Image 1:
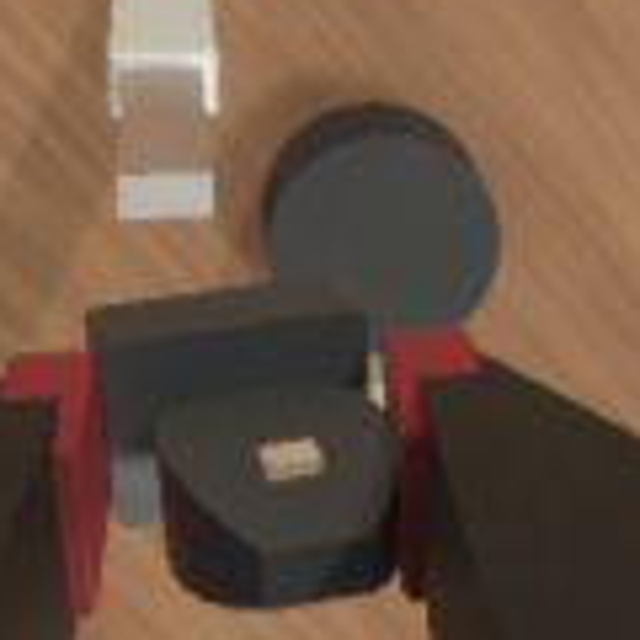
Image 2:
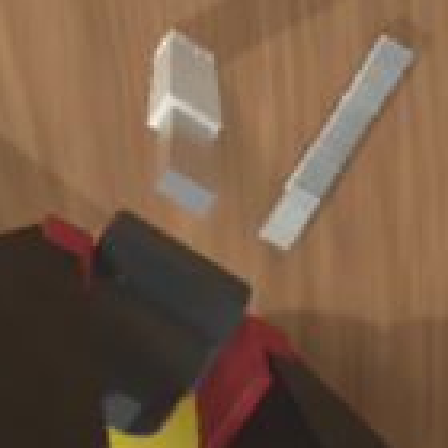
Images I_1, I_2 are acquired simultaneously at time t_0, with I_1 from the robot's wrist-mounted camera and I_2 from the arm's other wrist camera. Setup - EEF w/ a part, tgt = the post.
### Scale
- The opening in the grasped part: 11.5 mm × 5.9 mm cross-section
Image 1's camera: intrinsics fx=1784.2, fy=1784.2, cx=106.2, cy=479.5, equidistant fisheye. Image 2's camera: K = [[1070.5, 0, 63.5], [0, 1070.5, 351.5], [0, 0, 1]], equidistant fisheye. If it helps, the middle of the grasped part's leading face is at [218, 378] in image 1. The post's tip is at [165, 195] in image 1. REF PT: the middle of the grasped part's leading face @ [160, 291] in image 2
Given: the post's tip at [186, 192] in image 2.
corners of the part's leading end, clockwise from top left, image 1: [81, 307], [338, 271], [346, 445], [101, 483]
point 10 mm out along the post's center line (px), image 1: [165, 227]
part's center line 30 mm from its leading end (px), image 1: [302, 539]
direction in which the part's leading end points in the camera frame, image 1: [-0.14, -0.44, 0.89]
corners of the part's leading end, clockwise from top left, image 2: [121, 204], [255, 287], [196, 374], [68, 296]
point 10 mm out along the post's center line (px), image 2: [186, 212]
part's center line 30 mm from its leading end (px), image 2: [113, 382]
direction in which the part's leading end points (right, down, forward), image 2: [0.27, -0.41, 0.87]
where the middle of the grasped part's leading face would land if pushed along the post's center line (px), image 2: [165, 181]
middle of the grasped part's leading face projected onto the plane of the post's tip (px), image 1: [204, 193]

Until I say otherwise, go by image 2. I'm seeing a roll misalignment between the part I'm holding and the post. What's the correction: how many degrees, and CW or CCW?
4° CW

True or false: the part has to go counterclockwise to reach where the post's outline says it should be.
False.

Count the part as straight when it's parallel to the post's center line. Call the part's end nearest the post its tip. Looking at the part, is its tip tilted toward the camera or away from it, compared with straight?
away

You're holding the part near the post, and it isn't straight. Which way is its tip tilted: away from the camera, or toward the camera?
away

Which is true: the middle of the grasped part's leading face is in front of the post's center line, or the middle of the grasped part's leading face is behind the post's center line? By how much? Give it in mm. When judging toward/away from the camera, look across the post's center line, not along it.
in front, 2 mm

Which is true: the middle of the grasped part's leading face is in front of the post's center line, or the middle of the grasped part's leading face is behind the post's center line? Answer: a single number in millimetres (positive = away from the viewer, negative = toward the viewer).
-2

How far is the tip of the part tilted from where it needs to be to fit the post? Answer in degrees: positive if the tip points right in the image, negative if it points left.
+10°

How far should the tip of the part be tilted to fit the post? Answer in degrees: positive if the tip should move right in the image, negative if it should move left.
-10°

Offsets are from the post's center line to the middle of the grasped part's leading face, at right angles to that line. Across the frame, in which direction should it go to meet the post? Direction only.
right

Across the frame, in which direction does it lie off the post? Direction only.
left

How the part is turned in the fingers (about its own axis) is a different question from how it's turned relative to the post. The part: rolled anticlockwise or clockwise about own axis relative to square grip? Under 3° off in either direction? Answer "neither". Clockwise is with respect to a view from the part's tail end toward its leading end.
neither
